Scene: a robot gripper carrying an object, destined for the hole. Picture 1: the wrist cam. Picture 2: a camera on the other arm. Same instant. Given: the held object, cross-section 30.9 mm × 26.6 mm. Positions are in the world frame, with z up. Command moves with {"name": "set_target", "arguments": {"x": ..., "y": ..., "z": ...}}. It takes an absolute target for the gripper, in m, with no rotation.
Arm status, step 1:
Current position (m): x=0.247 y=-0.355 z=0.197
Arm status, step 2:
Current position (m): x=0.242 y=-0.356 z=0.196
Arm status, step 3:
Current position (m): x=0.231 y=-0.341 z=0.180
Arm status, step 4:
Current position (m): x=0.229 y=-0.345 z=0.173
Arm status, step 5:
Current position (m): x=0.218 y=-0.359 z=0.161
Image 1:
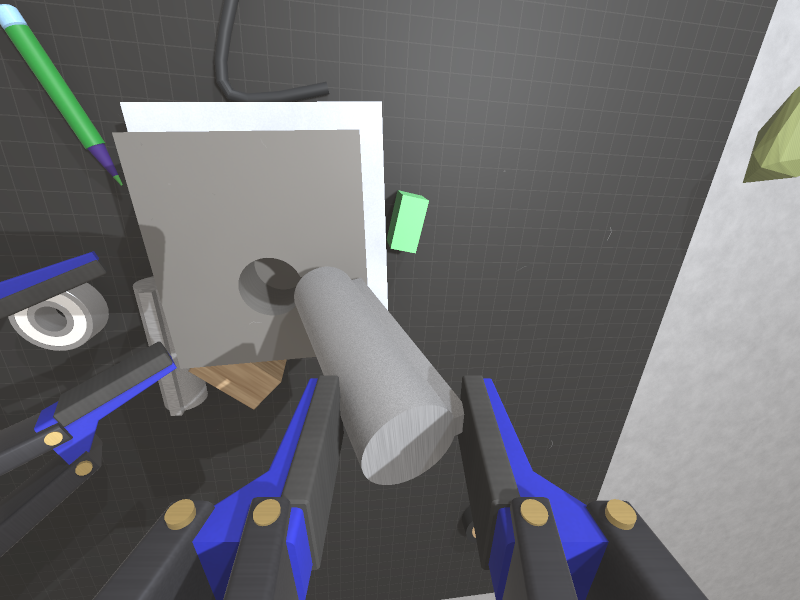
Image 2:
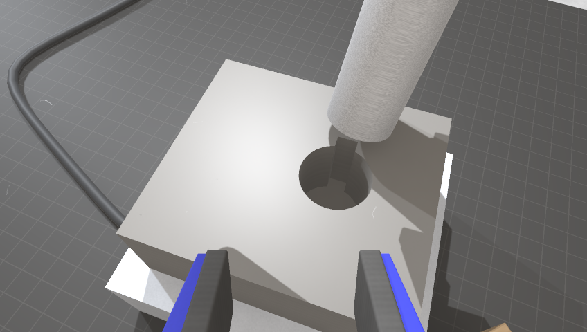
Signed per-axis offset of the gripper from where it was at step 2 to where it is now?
x=-0.024 y=-0.003 z=-0.035
